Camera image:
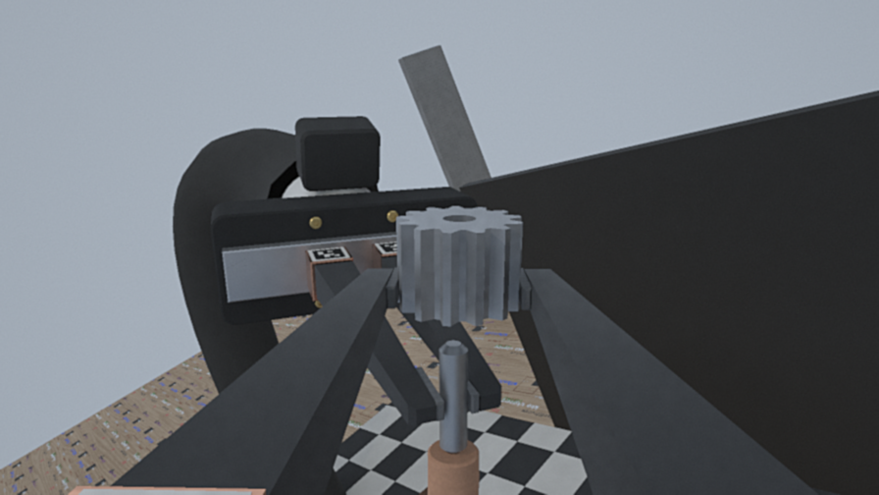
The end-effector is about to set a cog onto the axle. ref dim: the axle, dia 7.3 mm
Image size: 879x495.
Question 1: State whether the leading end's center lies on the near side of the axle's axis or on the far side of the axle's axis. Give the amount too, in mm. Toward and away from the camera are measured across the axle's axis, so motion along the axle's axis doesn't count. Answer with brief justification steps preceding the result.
Leading end at (458, 302), axle at (453, 343)
Gap along the axis ≈ 10.5 mm
Pushed straight on, it lands at (458, 342)
Its miss has a component of 0.9 px to the far side
Scale that way ≈ 1.53 px/mm
Offset = 0.9 / 1.53 = 0.6 mm
=> Far side, 0.6 mm

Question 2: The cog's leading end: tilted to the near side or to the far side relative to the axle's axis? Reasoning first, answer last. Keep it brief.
If it were straight, the cog would be seen about 72° from end-on
It's seen about 69° from end-on
Its back end leans 72 - 69 = 3° to the near side, so its leading end points to the far side
=> Far side
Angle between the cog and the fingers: 87°
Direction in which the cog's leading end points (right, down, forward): [0.00, 0.97, 0.26]
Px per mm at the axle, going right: 4.0
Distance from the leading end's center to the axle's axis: 1.4 mm
